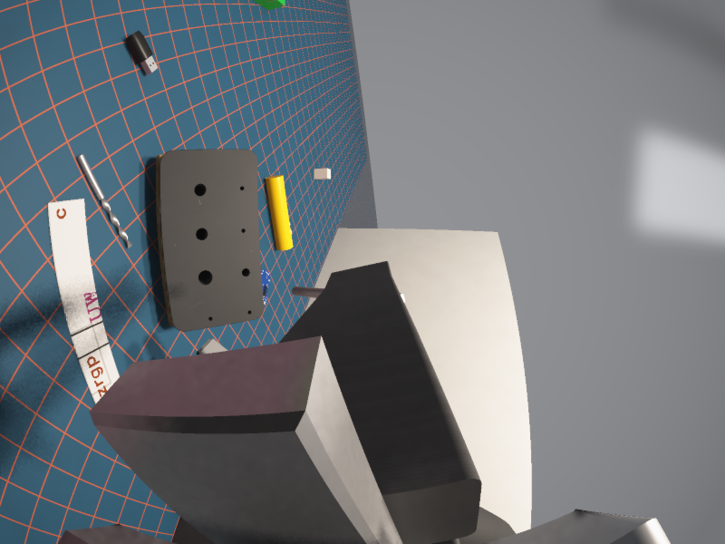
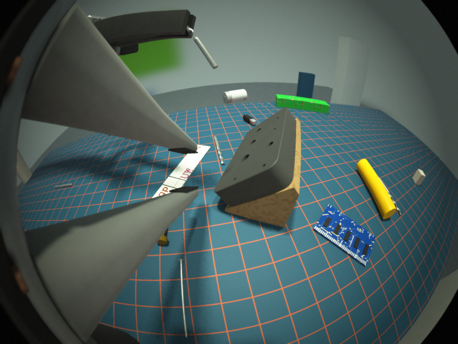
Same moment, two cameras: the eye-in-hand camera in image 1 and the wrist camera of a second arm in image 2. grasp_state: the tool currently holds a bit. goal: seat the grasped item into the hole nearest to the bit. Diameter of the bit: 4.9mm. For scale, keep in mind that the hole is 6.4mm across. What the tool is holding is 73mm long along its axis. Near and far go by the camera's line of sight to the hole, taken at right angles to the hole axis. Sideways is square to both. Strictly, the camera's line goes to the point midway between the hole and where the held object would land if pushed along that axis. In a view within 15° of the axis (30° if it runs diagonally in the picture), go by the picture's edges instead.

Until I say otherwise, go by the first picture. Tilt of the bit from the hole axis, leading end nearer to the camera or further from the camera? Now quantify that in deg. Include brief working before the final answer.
Leading end at x=295, y=291
20 mm back along its center line: x=316, y=293
If it were straight, that would be at x=311, y=299
The difference has a component of 1.4 px further from the camera
At about 1.81 px/mm, that's 1.4 / 1.81 = 0.8 mm
Its back end leans asin(0.8 / 20) = 2° that way, so its leading end points nearer to the camera
So: 2° nearer
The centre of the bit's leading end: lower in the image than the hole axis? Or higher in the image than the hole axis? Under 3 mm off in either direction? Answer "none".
higher
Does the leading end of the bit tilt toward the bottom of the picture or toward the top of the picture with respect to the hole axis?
down
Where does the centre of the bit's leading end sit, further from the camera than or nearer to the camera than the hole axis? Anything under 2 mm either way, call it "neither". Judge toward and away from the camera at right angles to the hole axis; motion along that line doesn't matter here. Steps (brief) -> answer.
The first picture: leading end at x=295, y=291, hole at x=245, y=272
The second picture: leading end at x=215, y=67, hole at x=270, y=143
Let g be the gap along the axis, d the offset away from the first picture's camera, and s the offset downward in the first picture
s ≈ -6.4 mm
In the first picture it looks 27.4 mm out along the axis: 0.29 g + 0.96 d + 0.04 s = 27.4
In the second picture it looks 75.1 mm out along the axis: 0.94 g - 0.3 d - 0.15 s = 75.1
Solving: g = 80.3 mm, d = 4.5 mm
So: further
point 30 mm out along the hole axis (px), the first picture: x=256, y=279
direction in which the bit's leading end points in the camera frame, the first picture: [-0.69, 0.00, 0.73]
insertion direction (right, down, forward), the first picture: [-0.57, -0.16, 0.81]
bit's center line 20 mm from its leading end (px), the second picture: x=203, y=49
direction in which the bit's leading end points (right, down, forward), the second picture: [0.50, 0.82, 0.29]
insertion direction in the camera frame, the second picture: [0.67, 0.69, 0.28]
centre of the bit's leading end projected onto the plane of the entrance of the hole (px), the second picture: x=277, y=138
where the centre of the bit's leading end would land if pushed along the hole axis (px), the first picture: x=255, y=268
